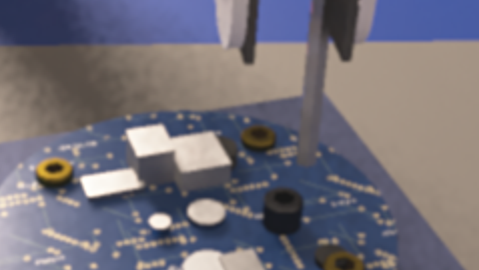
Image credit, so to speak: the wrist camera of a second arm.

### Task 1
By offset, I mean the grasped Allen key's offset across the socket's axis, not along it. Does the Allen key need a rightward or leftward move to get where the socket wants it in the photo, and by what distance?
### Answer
Leftward, 3 mm
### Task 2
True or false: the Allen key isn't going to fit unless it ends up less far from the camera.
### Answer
True
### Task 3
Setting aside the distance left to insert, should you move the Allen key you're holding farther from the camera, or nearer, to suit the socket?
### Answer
Nearer
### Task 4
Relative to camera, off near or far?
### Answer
Far
